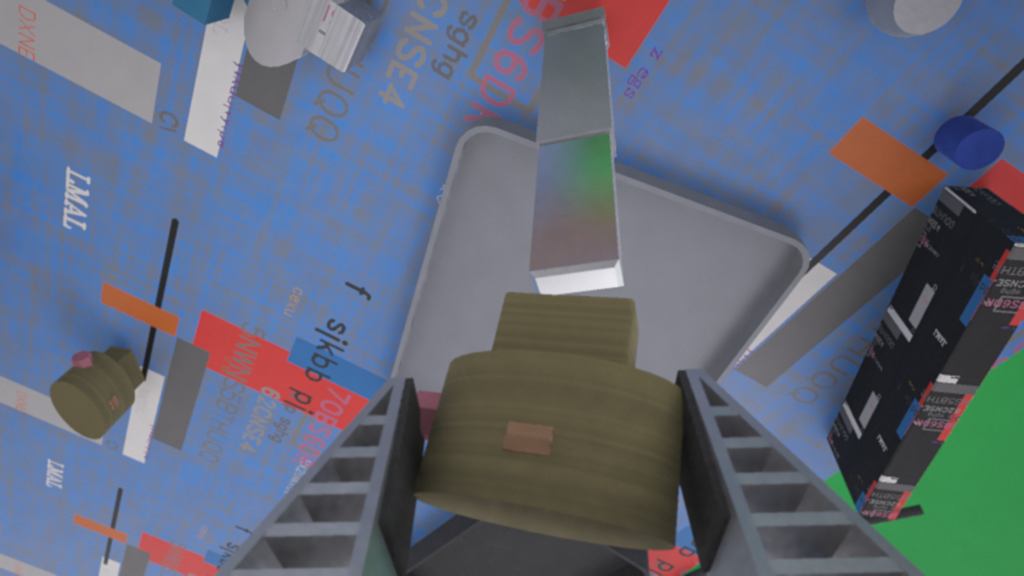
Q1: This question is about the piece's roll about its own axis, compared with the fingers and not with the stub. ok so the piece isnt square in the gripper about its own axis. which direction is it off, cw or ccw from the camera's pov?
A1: ccw

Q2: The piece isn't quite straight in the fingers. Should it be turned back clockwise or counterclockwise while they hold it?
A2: It should be turned back clockwise, 12.5 degrees.

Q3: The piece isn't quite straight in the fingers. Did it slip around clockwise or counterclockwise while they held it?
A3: It slipped around counterclockwise, 12.5 degrees.

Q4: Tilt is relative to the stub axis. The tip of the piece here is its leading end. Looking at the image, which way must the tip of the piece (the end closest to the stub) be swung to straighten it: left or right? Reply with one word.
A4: left

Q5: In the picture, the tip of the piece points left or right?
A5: right

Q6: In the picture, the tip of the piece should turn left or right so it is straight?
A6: left

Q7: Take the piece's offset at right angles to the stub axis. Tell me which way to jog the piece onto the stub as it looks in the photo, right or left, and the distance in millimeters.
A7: Right, 0.7 millimeters

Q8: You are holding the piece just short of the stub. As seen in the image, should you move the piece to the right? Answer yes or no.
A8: Yes

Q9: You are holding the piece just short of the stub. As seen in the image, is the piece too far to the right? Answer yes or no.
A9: No

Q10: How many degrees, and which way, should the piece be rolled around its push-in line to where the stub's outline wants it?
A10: 2.5° counterclockwise.

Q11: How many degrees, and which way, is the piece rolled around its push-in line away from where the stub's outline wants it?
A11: 2.5° clockwise.

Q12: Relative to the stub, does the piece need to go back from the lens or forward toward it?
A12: Back from the lens, 2.8 mm.

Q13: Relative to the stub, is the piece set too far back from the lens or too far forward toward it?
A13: Too far forward toward the lens, 2.8 mm.

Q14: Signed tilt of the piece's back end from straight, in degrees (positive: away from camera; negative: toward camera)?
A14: +12.7°
